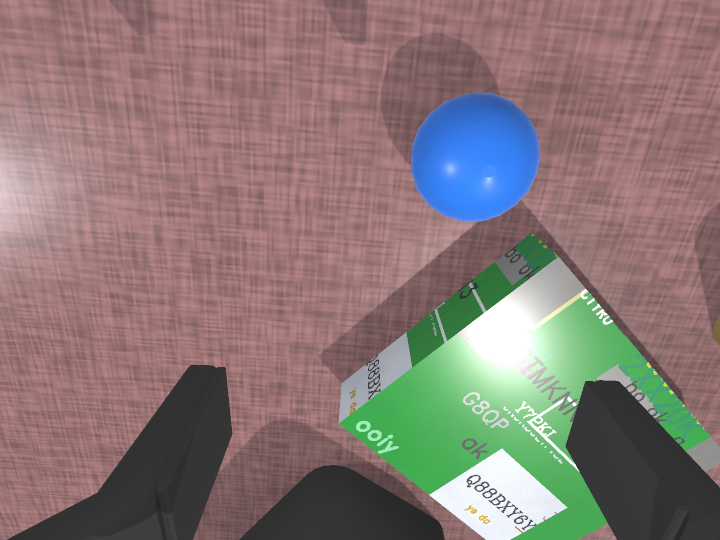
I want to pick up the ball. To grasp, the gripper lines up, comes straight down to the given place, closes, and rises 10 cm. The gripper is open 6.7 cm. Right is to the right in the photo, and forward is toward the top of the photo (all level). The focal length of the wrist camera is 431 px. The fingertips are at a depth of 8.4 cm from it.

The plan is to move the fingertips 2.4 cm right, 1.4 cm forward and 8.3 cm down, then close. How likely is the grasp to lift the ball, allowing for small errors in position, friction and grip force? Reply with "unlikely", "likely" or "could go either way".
unlikely

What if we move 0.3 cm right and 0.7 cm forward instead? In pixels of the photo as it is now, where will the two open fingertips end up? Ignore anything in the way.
[242, 370] and [598, 384]

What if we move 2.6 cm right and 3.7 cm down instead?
[363, 309] and [609, 319]
